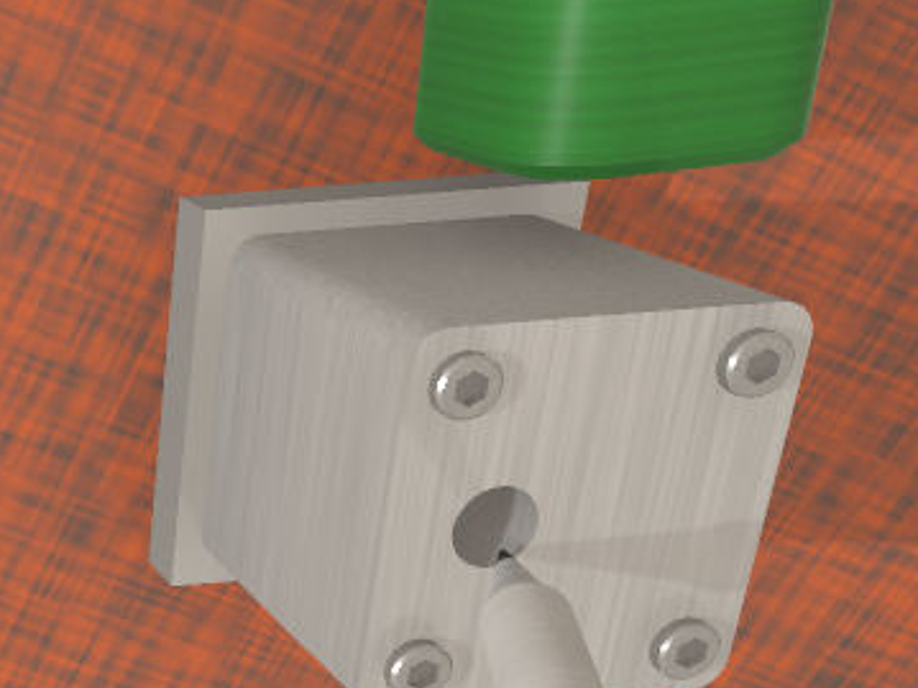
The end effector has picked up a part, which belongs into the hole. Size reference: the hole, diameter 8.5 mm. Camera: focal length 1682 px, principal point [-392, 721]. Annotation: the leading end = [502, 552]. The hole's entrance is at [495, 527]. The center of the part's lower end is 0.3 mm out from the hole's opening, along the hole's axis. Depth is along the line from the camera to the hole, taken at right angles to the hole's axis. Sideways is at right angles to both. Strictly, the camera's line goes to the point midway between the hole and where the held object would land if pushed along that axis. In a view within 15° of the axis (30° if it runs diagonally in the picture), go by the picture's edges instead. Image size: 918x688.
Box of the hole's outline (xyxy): [451, 486, 538, 567]
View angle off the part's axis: 22.0°
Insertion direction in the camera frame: [-0.05, -0.45, 0.89]
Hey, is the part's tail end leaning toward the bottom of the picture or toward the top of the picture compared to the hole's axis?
Down
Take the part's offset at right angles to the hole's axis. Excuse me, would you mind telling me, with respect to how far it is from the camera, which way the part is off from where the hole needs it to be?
Too far from the camera
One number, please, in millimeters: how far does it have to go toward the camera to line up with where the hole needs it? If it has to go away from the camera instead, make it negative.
+2 mm
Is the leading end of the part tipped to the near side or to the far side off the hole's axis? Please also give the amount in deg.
Far side, 18.1°
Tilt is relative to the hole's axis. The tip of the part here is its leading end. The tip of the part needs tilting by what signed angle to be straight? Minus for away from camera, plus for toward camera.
+18.1°
